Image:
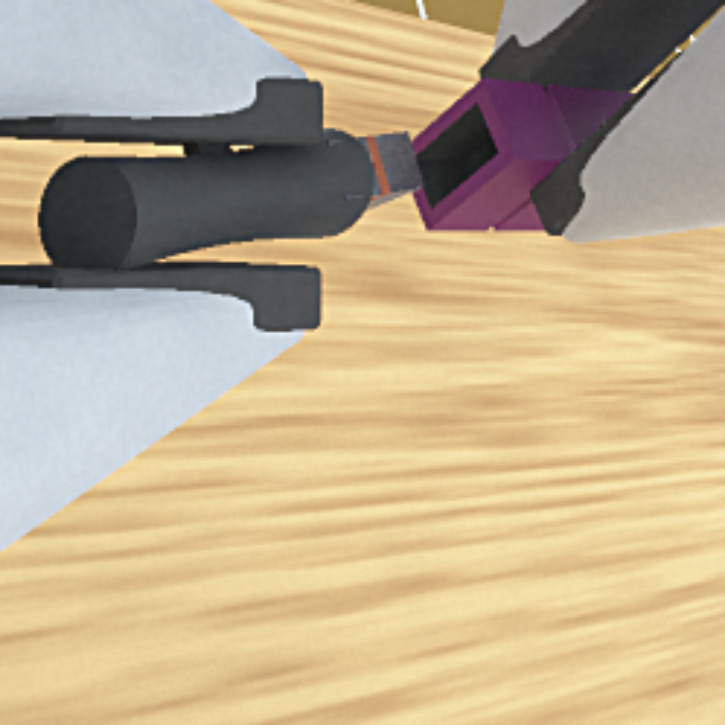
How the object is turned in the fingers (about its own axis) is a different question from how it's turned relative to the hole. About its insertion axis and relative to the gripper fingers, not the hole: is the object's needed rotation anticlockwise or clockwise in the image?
clockwise
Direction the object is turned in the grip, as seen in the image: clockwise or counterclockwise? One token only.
counterclockwise
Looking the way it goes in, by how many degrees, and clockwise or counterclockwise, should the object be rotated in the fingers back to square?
It should be rotated 17° clockwise back to square.
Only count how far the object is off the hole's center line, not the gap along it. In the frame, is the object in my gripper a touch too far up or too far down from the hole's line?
down
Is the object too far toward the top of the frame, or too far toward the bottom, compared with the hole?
Too far toward the bottom
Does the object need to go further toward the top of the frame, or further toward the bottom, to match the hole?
Further toward the top
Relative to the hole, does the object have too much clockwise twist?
Yes.
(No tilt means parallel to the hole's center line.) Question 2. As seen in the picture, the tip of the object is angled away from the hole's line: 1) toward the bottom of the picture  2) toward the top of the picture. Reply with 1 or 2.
2
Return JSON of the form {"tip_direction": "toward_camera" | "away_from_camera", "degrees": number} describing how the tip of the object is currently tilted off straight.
{"tip_direction": "away_from_camera", "degrees": 4}
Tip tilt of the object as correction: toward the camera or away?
As correction, the tip should be tilted 4° toward the camera.
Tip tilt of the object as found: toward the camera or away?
As found, the tip is tilted 4° away from the camera.
